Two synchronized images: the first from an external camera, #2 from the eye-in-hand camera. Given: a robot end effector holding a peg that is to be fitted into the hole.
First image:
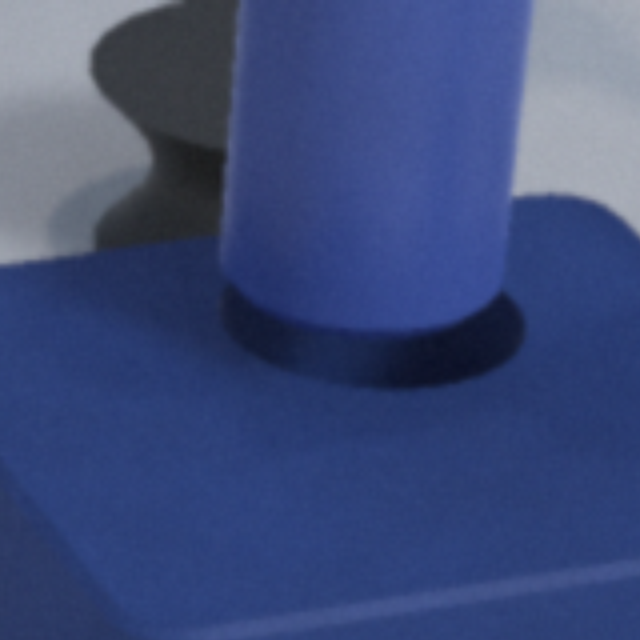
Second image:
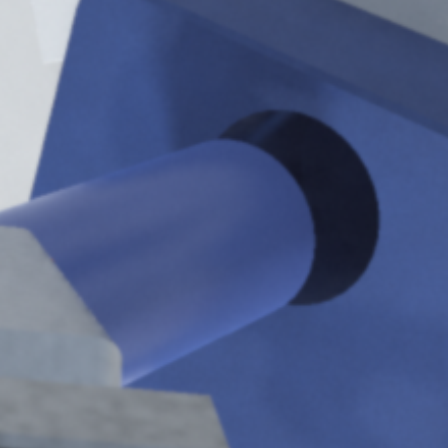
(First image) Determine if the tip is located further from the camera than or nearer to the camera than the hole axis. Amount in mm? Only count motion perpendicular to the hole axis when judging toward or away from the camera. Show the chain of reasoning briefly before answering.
The first image: tip at [359, 282], hole at [372, 317]
The second image: tip at [238, 226], hole at [284, 208]
Let g be the gap along the axis, d the offset away from the first image's camera, and s the offset to the right in the first image
s ≈ -1.8 mm
In the first image it looks 3.6 mm out along the axis: 0.9 g + 0.44 d = 3.6
In the second image it looks 8.3 mm out along the axis: 0.56 g - 0.8 d - 0.23 s = 8.3
Solving: g = 6.6 mm, d = -5.3 mm
So: 5.3 mm nearer

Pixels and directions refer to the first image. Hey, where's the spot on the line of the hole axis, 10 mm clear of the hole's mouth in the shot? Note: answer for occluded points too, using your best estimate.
[380, 234]

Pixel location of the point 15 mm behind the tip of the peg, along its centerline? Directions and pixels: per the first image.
[371, 154]

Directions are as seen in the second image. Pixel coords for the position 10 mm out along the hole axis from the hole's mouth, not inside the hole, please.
[253, 221]

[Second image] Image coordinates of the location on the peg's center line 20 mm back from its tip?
[170, 254]

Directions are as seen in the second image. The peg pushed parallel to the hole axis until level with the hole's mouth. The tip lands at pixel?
[258, 217]

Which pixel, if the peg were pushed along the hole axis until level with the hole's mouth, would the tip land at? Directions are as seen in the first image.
[353, 336]
